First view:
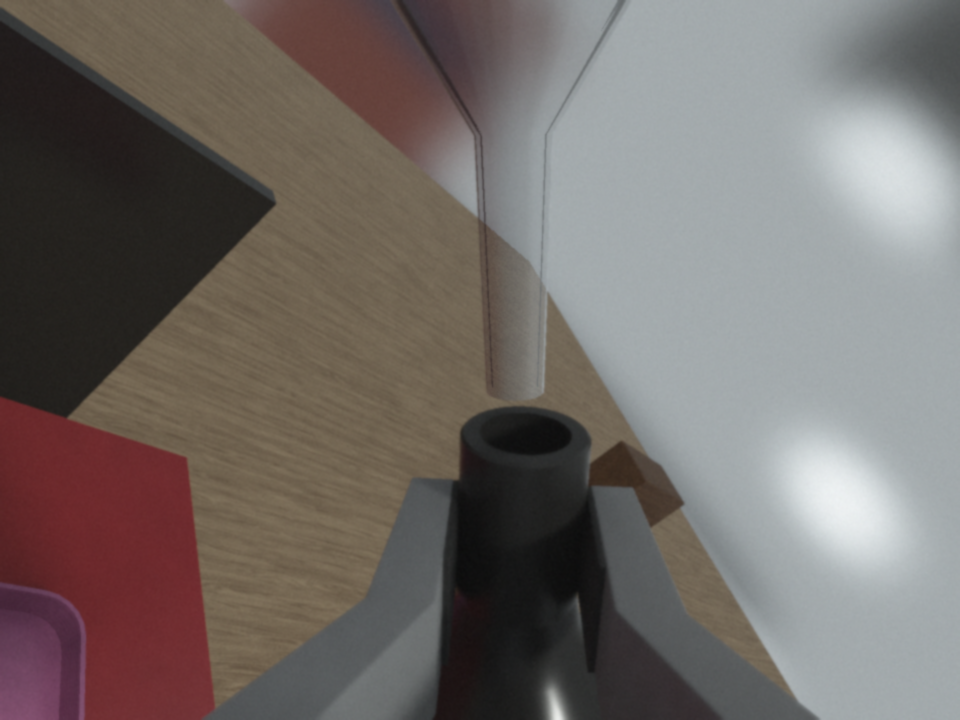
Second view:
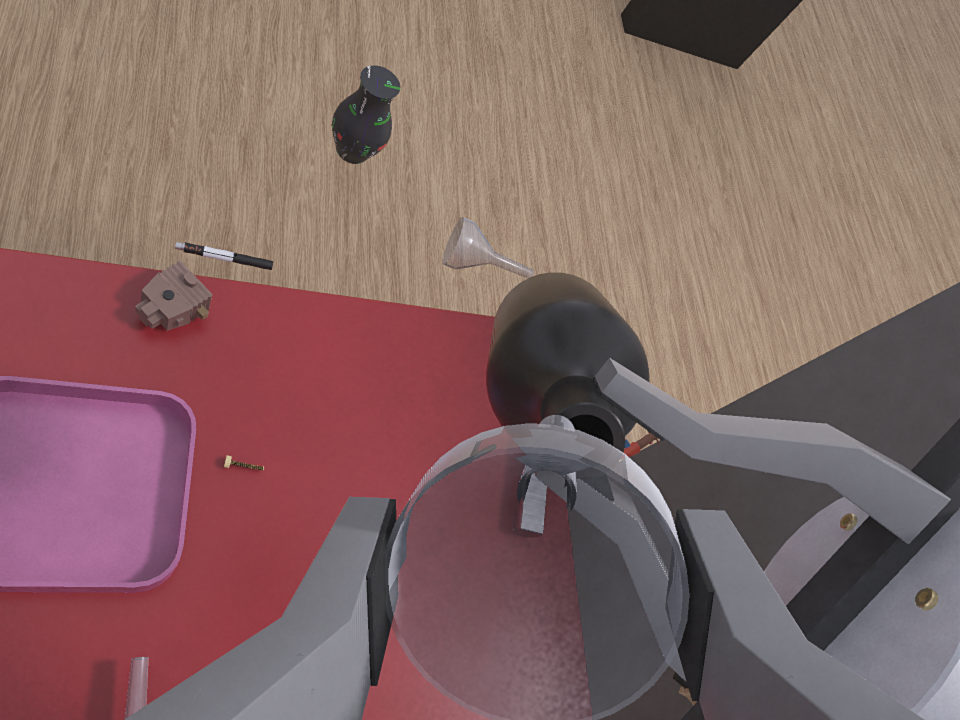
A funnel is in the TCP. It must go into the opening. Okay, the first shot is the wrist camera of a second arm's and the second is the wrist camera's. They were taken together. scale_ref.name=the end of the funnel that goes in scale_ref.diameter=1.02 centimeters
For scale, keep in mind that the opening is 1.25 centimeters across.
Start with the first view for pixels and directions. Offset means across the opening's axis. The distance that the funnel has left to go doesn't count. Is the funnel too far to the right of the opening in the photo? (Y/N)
N

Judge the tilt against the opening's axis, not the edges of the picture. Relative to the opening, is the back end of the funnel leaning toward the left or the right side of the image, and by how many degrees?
Toward the left side, 3 degrees

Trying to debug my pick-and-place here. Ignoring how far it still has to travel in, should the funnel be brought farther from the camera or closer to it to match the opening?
Closer

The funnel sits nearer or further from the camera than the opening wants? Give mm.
Further, 6.9 mm.

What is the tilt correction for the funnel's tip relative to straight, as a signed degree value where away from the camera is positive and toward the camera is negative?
+5°

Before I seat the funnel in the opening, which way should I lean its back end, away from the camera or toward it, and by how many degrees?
Toward the camera, by 5 degrees.
